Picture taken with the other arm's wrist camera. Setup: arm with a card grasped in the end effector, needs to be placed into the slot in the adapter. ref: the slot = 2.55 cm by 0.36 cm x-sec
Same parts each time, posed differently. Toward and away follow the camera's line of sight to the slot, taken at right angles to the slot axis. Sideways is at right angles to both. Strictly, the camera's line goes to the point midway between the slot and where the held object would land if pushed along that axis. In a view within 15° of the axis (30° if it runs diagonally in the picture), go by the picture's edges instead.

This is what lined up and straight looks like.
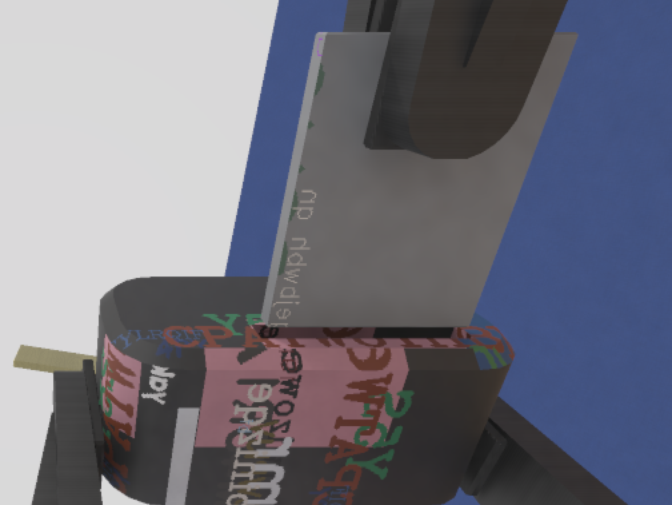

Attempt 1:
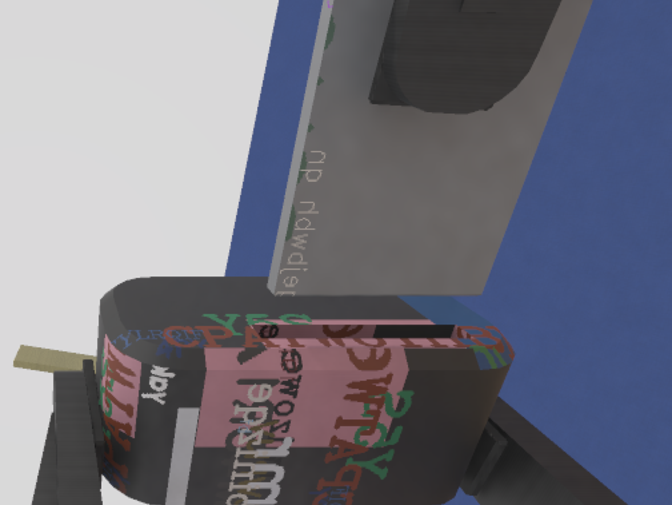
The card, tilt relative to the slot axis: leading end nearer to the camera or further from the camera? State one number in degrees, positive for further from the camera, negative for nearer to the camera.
0
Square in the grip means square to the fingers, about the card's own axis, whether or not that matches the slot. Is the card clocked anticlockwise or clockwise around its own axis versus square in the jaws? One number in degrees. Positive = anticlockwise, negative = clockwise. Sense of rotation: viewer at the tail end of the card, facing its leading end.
17
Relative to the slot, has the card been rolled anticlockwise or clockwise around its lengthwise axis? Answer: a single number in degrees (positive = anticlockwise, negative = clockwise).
0
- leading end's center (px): (372, 292)

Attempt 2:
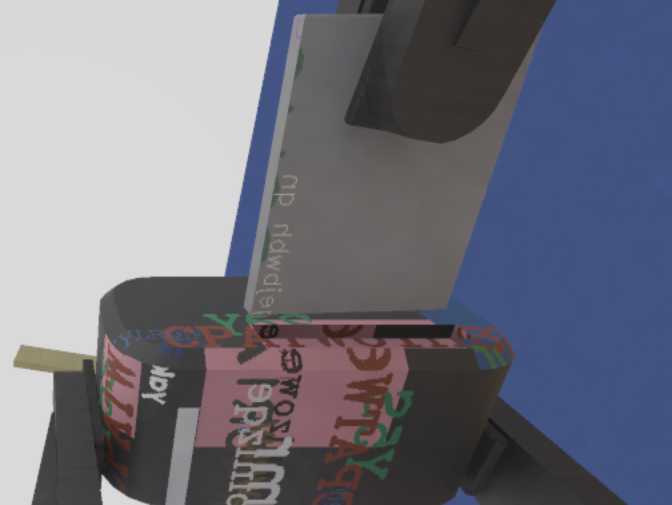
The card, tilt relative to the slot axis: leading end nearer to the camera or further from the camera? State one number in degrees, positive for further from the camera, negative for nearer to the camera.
0
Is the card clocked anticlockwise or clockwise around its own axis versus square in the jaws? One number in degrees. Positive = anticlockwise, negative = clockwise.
4
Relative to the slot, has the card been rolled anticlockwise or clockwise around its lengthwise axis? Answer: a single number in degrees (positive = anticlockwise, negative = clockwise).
4
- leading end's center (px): (343, 309)

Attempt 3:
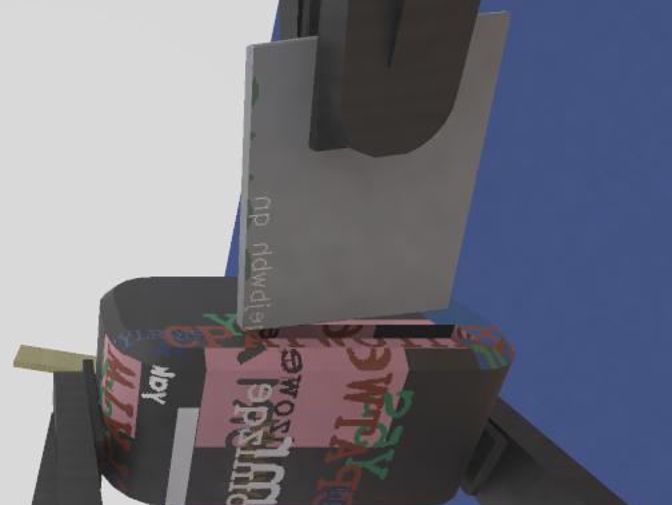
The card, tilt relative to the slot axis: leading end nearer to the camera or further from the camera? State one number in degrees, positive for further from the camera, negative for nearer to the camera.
4
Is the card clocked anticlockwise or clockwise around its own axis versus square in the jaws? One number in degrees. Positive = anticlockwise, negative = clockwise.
0
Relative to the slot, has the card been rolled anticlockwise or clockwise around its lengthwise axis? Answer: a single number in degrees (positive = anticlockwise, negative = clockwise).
0
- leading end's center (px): (339, 317)
